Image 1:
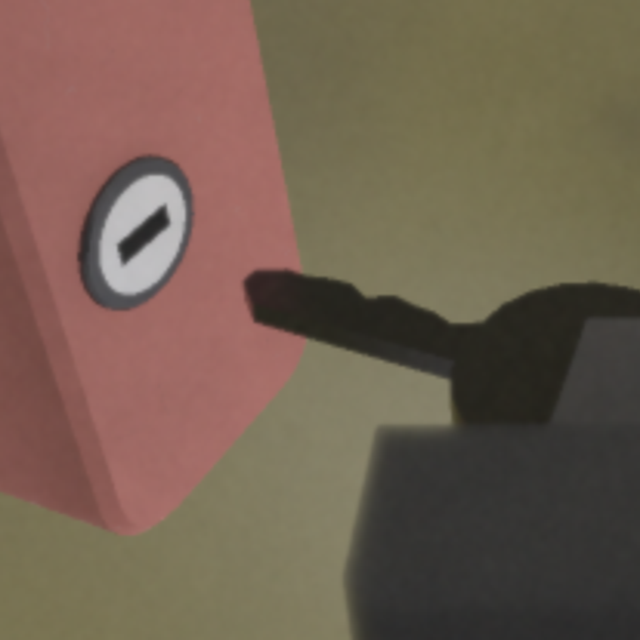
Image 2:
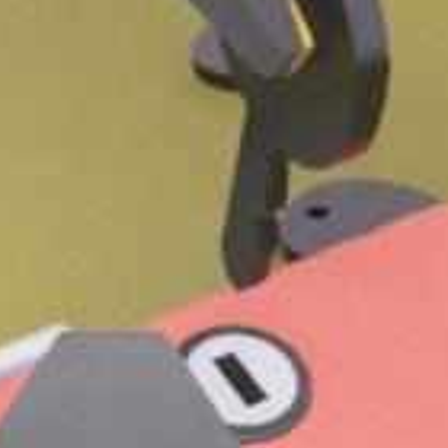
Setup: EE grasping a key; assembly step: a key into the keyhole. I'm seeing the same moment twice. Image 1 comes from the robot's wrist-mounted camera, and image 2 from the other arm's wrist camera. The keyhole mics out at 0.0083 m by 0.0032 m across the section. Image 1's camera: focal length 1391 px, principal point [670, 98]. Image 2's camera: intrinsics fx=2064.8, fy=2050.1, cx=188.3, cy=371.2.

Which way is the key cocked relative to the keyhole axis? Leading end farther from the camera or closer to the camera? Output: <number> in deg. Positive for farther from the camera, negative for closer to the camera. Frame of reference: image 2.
+1
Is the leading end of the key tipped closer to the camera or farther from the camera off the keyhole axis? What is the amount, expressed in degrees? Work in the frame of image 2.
1° farther
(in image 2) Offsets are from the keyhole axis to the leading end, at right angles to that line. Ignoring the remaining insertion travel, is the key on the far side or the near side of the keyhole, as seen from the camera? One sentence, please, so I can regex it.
It is on the far side.
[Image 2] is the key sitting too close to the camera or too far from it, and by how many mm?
too far from the camera, 1 mm
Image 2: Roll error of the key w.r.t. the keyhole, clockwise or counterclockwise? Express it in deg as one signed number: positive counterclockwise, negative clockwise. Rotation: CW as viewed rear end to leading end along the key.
-4
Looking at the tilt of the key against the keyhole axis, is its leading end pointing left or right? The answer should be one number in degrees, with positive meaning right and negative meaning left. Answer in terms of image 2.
0
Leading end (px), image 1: [250, 285]
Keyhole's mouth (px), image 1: [143, 234]
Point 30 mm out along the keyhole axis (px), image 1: [376, 298]
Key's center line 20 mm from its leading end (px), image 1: [414, 332]
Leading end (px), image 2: [242, 283]
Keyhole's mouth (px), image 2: [240, 379]
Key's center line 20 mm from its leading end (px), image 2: [267, 165]
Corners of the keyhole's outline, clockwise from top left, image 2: [210, 360], [232, 350], [270, 398], [247, 408]
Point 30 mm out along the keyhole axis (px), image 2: [278, 211]
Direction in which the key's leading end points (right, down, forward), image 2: [-0.11, 0.60, 0.79]
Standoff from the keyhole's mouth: 16 mm
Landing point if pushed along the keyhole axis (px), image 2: [224, 367]
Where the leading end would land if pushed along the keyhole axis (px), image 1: [130, 251]
